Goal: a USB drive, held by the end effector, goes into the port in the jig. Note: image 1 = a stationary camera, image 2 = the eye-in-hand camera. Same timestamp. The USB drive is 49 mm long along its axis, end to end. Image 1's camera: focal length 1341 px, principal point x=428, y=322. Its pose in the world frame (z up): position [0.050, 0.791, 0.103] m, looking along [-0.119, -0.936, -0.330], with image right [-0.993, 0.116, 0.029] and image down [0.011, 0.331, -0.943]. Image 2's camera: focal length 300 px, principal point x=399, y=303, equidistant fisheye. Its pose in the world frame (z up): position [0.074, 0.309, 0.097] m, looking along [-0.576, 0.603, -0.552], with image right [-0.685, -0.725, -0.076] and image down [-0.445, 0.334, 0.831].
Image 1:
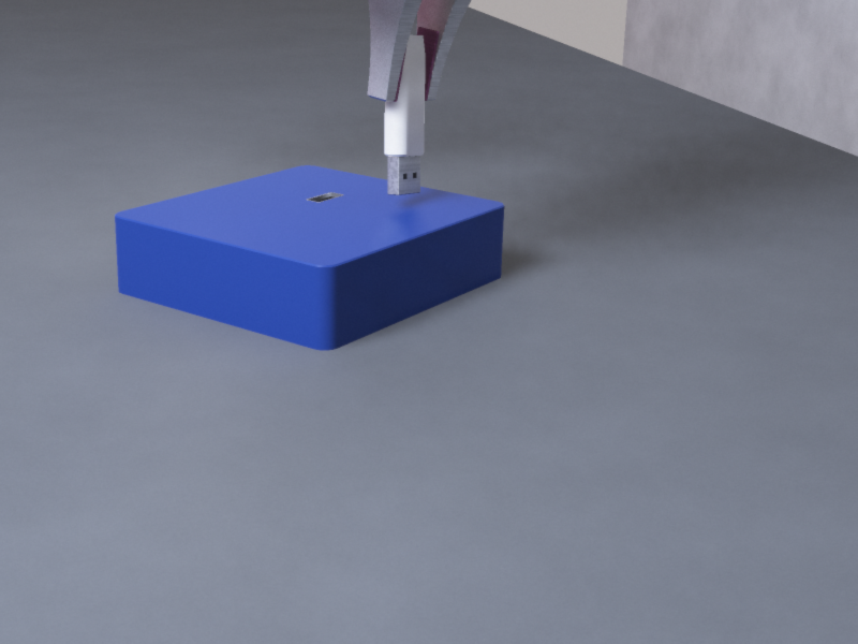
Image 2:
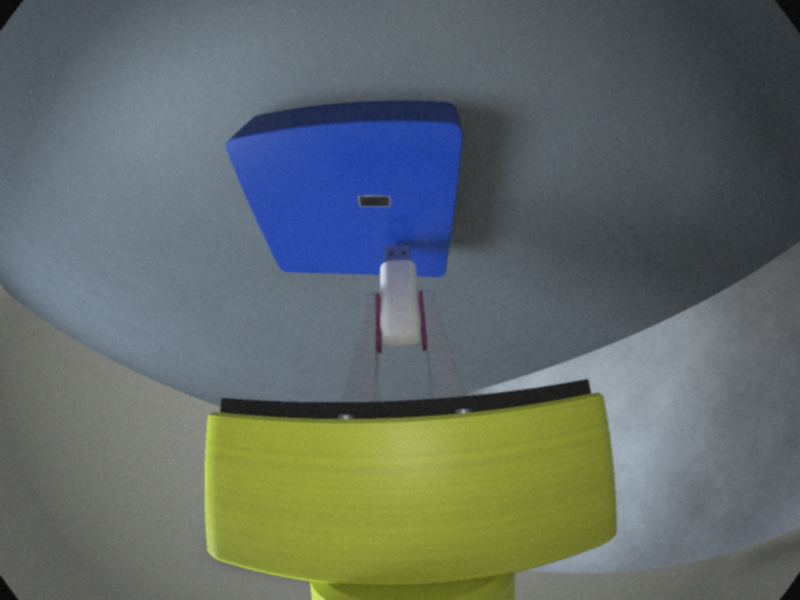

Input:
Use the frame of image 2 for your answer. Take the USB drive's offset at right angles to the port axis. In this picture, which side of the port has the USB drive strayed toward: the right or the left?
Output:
It has strayed toward the right.

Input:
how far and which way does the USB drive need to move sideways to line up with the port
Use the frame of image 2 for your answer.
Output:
13 mm left

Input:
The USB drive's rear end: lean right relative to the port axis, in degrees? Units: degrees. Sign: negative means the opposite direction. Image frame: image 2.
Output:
+5

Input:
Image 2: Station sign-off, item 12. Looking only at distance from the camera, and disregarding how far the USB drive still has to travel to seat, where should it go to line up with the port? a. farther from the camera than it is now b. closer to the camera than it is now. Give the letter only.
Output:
b

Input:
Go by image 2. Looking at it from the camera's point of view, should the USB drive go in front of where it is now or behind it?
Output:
front

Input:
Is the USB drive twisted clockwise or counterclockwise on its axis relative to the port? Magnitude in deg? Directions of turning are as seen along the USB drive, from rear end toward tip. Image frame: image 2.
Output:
Counterclockwise, 1°

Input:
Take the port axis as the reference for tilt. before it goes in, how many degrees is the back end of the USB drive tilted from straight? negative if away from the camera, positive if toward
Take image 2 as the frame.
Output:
+7°

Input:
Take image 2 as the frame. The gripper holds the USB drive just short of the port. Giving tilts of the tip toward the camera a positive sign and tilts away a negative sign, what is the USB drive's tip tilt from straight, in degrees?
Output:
-7°

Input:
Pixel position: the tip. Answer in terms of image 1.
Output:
x=403, y=193

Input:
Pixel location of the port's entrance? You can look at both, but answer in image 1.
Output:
x=325, y=197

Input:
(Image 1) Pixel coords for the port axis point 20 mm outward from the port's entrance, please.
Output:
x=325, y=135

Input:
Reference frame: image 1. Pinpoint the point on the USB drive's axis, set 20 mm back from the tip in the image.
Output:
x=404, y=129

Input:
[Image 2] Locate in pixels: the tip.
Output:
x=397, y=249

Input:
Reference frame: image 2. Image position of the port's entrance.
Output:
x=374, y=201

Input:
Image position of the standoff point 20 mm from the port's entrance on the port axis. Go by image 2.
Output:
x=367, y=233

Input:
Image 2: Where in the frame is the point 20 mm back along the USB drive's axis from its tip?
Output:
x=398, y=280

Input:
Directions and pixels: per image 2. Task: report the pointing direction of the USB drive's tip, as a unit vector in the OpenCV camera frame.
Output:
[-0.03, -0.77, 0.63]

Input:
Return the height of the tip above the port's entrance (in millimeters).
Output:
4 mm

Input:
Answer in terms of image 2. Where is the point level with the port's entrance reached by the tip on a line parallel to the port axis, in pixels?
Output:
x=397, y=243

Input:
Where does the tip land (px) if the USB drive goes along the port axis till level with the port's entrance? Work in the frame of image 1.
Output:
x=403, y=204
